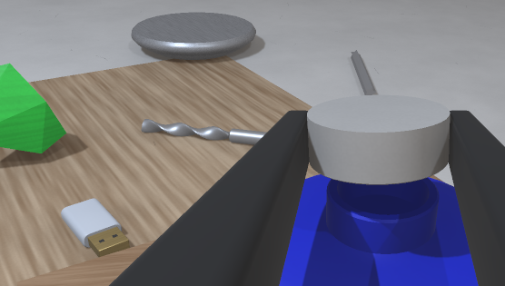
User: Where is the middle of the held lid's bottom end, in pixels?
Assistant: x=378, y=158

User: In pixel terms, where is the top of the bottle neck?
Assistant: x=383, y=188

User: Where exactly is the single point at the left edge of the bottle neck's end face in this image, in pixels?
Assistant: x=329, y=185

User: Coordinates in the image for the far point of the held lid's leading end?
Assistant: x=381, y=137

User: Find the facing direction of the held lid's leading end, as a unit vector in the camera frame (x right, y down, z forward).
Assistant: [0.01, 0.95, 0.30]

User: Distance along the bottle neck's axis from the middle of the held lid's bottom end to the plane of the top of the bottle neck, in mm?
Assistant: 10.8 mm

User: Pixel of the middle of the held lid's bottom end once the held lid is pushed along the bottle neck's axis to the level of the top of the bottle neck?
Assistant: x=376, y=191

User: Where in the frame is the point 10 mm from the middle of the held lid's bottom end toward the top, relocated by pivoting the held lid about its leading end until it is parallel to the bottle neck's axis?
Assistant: x=381, y=126

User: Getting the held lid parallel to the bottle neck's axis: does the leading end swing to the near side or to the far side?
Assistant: Far side

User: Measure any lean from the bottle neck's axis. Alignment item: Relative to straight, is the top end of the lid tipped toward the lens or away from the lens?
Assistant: The top end is tipped 8° away from the lens.

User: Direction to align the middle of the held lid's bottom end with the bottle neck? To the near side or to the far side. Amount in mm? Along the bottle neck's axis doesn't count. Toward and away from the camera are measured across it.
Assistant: Far side, 1.8 mm

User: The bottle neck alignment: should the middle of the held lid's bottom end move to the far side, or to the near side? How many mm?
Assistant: Far side, 1.8 mm

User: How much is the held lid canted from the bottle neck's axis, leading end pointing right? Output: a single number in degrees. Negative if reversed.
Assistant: +4

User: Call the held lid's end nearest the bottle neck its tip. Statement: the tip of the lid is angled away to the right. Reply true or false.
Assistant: true

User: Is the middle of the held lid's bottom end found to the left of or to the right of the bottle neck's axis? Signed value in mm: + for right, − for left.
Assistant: -1.8

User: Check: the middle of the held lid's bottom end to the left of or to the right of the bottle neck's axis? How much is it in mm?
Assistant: Left, 1.8 mm
